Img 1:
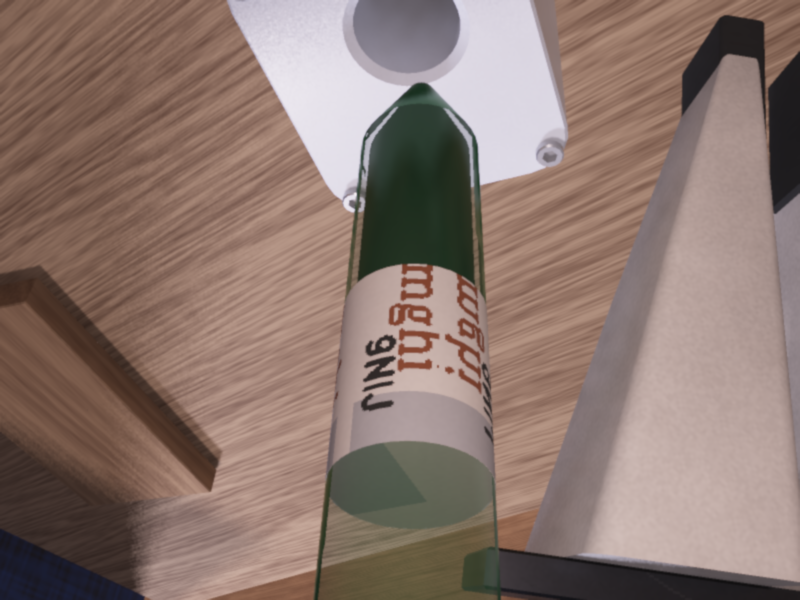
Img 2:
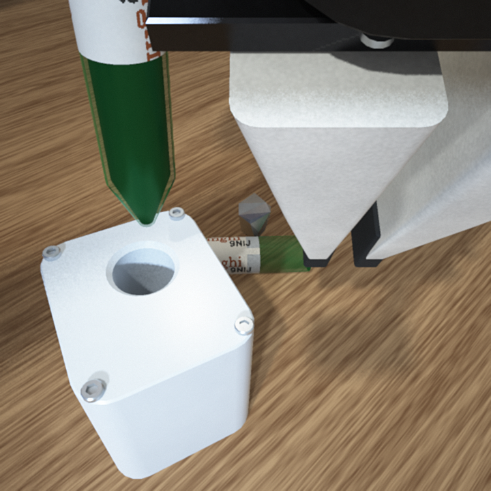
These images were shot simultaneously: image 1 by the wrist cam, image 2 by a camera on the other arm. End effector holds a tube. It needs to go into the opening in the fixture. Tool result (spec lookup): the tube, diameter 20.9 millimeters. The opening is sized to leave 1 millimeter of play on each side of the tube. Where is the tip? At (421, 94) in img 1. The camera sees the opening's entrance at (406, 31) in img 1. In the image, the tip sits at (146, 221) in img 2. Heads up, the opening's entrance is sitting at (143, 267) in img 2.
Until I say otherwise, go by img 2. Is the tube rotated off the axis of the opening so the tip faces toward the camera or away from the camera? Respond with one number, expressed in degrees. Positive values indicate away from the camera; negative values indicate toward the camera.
-0.5

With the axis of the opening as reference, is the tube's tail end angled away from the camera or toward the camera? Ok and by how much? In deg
Away, 0.5°

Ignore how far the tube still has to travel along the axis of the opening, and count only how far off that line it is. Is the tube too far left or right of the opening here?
right

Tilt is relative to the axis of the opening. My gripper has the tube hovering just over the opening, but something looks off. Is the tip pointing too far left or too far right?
Too far left.

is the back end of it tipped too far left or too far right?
right
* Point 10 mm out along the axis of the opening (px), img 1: (402, 57)
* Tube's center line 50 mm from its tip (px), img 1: (416, 279)
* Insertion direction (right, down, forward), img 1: [0.07, -0.75, 0.66]
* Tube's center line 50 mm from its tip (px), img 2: (127, 75)
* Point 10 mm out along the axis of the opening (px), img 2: (139, 248)
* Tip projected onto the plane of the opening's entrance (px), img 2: (155, 266)
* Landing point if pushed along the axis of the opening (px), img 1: (427, 32)

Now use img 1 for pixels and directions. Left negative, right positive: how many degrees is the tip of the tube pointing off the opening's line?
-2.1°

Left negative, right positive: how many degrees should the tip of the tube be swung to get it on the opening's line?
2.1°
